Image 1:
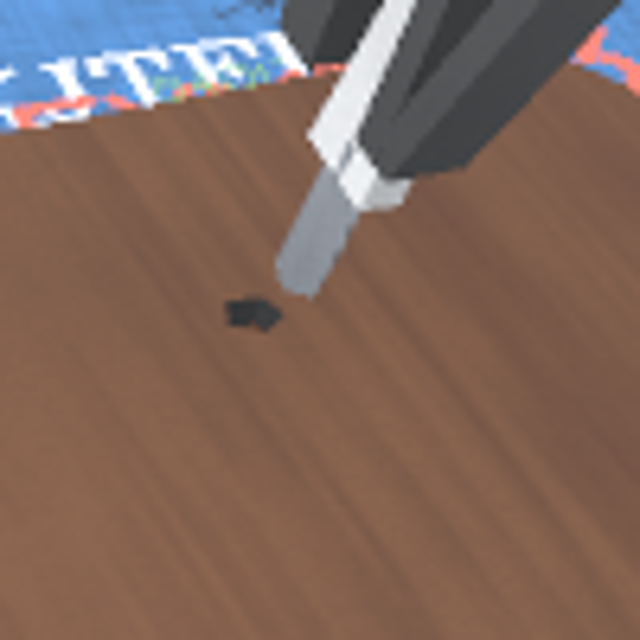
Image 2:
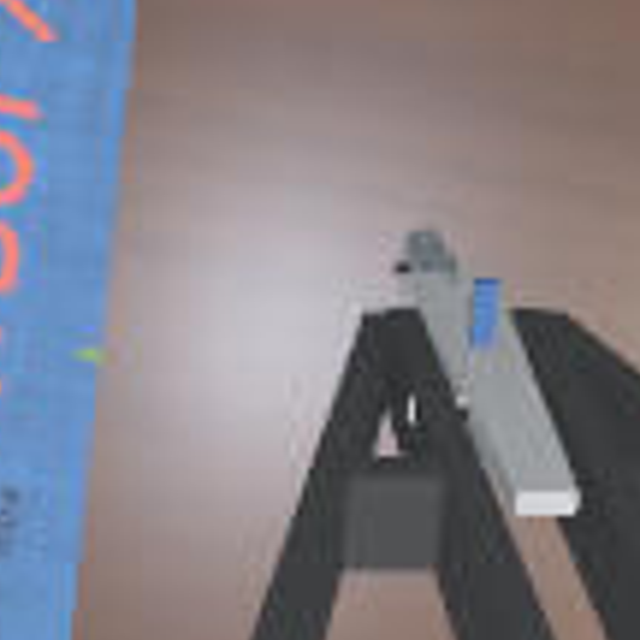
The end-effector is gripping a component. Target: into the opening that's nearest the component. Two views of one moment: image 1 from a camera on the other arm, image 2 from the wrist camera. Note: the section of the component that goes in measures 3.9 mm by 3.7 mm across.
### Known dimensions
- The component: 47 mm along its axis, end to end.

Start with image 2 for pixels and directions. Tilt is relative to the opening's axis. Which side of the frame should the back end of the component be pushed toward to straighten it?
Left
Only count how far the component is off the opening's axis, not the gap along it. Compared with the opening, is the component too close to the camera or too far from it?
Too close
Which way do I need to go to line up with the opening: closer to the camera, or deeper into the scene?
Deeper into the scene.
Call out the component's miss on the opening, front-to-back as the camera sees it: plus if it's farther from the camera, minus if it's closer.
-3.2 mm
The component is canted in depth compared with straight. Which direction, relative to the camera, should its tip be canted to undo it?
Toward the camera
